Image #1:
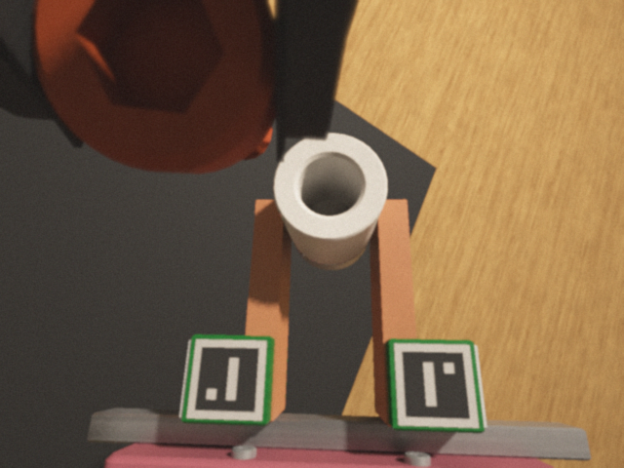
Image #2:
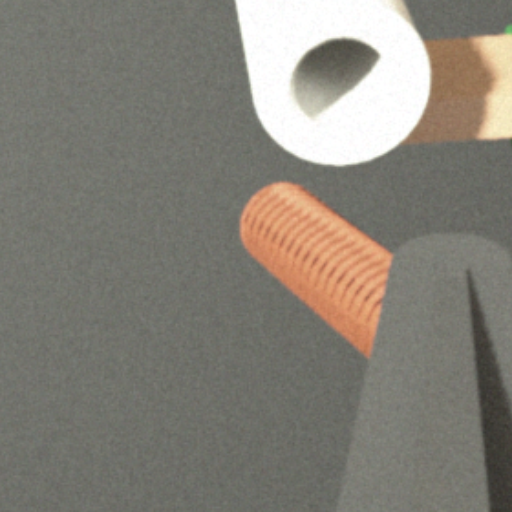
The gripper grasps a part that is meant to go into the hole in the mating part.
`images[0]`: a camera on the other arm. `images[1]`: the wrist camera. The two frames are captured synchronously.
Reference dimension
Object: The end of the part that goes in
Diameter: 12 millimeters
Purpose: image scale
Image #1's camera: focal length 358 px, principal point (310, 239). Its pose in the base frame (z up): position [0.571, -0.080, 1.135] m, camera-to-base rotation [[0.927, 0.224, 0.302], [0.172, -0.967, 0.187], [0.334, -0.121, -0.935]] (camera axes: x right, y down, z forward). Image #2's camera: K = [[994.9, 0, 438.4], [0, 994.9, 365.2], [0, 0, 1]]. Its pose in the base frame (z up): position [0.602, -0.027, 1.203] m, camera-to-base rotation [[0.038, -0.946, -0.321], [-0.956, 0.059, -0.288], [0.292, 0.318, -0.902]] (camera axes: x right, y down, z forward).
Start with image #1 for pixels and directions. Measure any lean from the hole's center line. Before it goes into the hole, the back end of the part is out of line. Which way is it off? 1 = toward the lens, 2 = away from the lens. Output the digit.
1

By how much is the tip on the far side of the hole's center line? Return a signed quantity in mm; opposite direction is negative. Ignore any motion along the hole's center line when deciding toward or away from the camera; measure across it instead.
15.4

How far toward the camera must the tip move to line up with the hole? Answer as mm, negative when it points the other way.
15.4

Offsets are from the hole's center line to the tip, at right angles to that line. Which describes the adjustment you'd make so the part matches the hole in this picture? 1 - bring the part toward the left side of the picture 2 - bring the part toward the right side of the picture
2

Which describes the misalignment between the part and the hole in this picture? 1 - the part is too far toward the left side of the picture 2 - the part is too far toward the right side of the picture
1

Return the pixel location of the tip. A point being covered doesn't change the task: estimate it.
(243, 131)

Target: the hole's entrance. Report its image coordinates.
(329, 184)

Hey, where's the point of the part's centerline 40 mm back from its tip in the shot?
(185, 76)

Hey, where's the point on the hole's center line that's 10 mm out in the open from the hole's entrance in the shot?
(329, 162)

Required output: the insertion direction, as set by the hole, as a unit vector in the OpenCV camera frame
[0.06, 0.23, 0.97]

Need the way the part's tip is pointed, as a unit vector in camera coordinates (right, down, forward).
[-0.04, -0.17, 0.99]

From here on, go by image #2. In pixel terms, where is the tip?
(277, 221)

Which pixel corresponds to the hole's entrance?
(344, 88)

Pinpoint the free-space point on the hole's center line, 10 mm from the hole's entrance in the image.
(356, 127)

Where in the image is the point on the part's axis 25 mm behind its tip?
(373, 299)

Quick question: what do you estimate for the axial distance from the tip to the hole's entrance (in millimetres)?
2.3 mm

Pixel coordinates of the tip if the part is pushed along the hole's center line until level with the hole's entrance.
(275, 211)

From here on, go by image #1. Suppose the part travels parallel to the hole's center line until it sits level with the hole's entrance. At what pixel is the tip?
(246, 136)
